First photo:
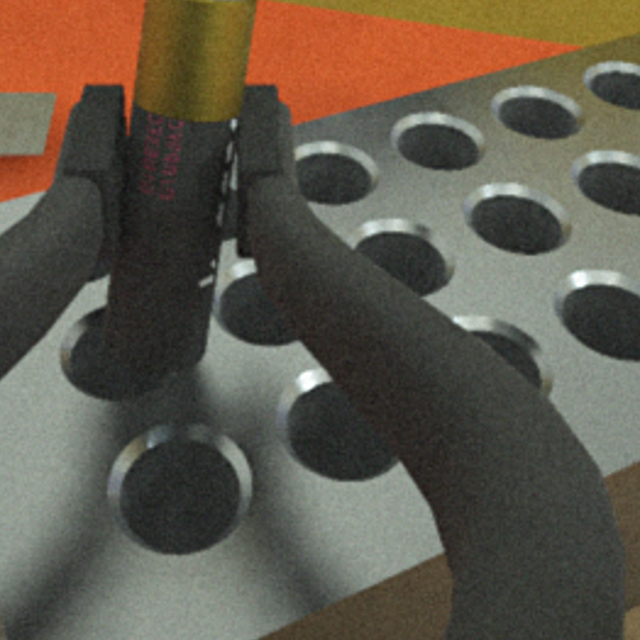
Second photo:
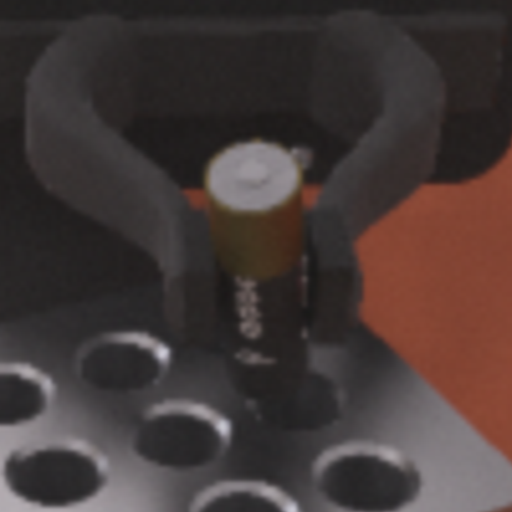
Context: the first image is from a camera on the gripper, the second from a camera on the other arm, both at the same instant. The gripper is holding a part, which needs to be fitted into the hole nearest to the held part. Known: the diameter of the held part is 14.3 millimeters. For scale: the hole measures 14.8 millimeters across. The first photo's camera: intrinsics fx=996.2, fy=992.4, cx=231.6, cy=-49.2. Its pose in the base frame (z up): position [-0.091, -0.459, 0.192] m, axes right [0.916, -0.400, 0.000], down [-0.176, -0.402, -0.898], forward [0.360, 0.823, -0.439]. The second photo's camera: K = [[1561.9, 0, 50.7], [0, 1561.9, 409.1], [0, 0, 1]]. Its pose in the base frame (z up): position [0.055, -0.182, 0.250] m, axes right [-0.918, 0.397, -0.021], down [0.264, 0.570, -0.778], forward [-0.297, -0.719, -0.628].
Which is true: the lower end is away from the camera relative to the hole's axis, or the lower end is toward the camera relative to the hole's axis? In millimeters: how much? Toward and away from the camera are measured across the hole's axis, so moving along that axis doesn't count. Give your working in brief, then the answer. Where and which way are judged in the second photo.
The second photo: lower end at (268, 369), hole at (295, 398)
The first photo: lower end at (153, 345), hole at (122, 348)
Let g be the gap along the axis, d the offset away from the second photo's camera, and s the offset to the right in the second photo
s ≈ -5.2 mm
In the second photo it looks 4.7 mm out along the axis: 0.79 g + 0.62 d + 0.01 s = 4.7
In the first photo it looks 0.0 mm out along the axis: 0.67 g - 0.7 d + 0.23 s = 0.0
Solving: g = 4.2 mm, d = 2.3 mm
So: away, 2.3 mm

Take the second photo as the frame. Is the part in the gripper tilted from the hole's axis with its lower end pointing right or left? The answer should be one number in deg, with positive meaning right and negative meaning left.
5

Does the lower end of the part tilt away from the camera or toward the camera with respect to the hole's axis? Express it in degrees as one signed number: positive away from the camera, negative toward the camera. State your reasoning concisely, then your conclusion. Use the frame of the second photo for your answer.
If it were straight, the part would be seen about 53° from end-on
It's seen about 35° from end-on
Its tail end leans 53 - 35 = 18° toward the camera, so its lower end points away from the camera
So: 18

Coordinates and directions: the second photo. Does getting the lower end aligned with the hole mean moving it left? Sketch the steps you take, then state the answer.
Lower end at (268, 369), hole at (295, 398)
Gap along the axis ≈ 4.2 mm
Pushed straight in, it lands at (266, 387)
Its miss has a component of 30.3 px left
Scale that way ≈ 5.81 px/mm
Offset = 30.3 / 5.81 = 5.2 mm
So: no

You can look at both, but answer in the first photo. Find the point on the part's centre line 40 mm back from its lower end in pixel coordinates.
(192, 62)

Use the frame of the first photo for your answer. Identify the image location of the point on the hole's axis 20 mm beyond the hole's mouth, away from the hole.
(114, 239)

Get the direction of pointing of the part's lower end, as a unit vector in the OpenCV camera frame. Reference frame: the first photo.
[-0.14, 0.98, 0.15]

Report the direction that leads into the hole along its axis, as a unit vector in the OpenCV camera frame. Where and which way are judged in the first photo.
[0.00, 0.90, 0.44]

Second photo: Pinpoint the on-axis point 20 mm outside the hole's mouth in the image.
(305, 304)

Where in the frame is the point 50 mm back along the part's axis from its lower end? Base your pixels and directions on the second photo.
(252, 176)

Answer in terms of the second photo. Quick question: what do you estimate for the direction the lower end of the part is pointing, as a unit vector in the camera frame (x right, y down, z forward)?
[0.16, 0.54, 0.82]

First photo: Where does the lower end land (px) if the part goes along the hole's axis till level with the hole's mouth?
(154, 367)
